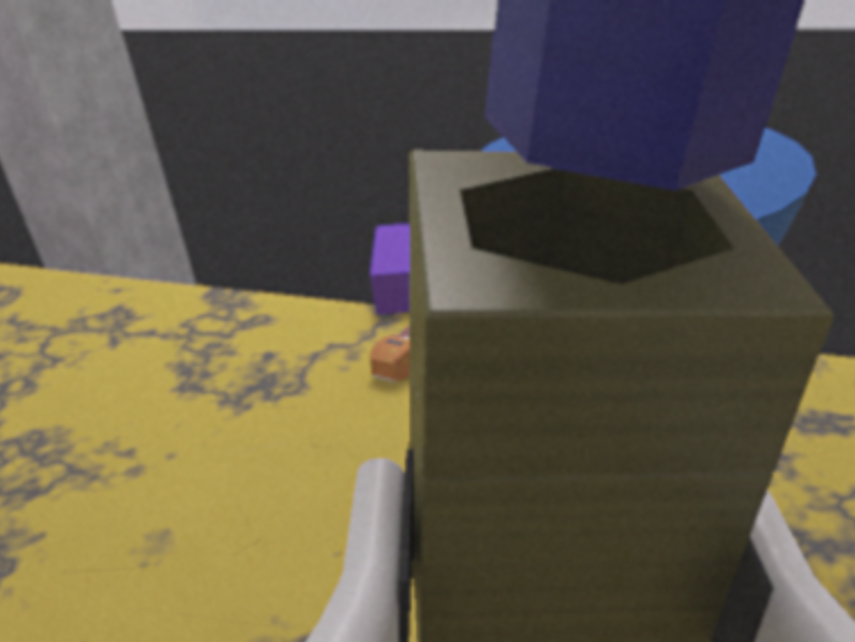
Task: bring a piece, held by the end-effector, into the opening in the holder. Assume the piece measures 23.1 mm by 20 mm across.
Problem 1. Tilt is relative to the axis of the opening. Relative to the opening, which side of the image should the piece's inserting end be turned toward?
Right
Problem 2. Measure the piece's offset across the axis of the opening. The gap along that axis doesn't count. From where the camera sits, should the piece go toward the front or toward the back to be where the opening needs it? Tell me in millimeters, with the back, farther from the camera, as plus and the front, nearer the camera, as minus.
-6.7 mm
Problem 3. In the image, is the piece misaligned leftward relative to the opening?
No
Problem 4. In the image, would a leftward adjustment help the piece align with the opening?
Yes
